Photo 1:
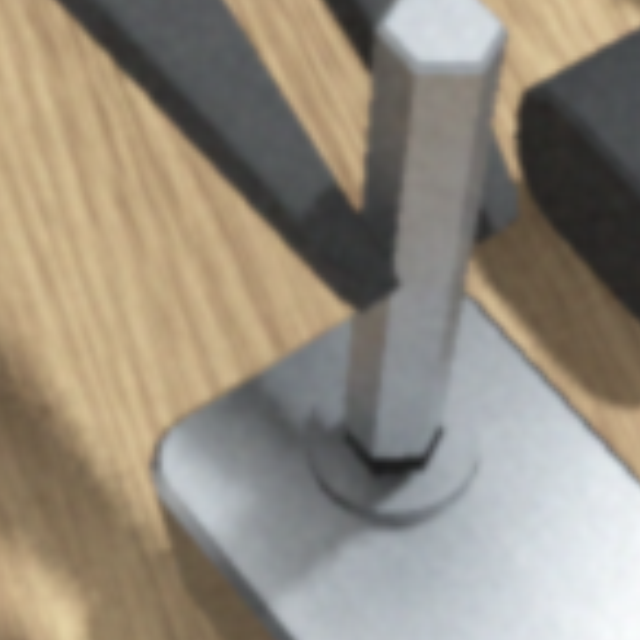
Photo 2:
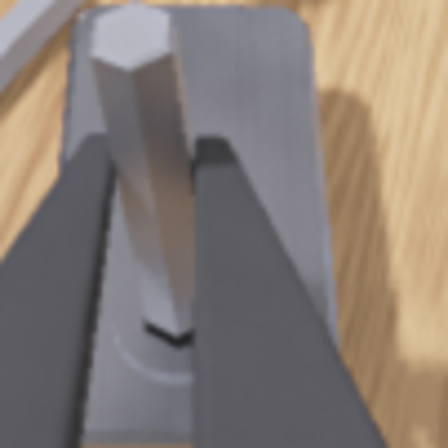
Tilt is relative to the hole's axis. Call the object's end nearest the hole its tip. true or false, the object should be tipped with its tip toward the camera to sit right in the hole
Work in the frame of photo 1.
false
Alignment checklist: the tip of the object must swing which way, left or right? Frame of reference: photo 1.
right
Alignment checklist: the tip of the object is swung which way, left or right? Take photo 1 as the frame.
left
